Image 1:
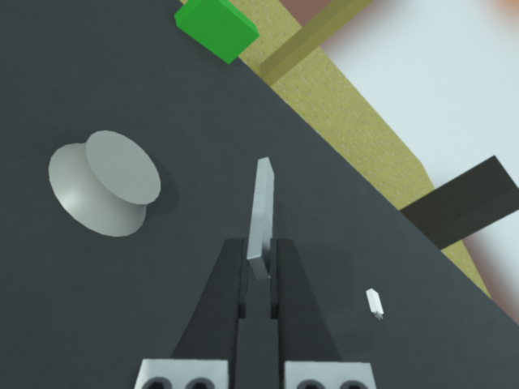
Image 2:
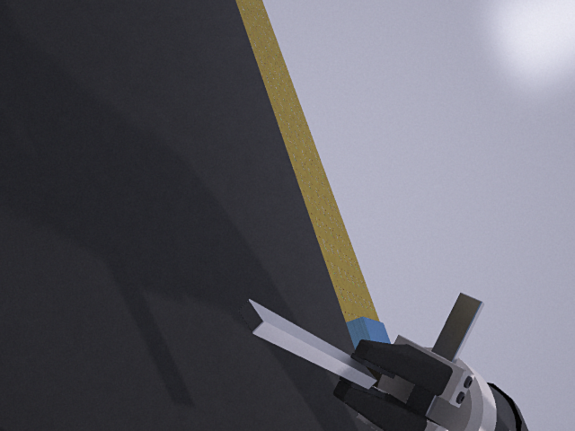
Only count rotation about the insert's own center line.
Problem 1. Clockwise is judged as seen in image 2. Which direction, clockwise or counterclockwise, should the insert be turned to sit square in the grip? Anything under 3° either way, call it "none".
counterclockwise
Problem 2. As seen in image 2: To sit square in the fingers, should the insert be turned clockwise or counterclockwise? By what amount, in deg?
counterclockwise, 19°
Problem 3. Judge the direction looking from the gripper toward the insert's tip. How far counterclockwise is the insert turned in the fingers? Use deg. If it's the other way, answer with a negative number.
19
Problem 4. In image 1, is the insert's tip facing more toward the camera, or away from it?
away
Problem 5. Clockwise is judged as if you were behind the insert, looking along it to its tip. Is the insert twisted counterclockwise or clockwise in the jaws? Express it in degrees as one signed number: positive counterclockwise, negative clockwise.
19
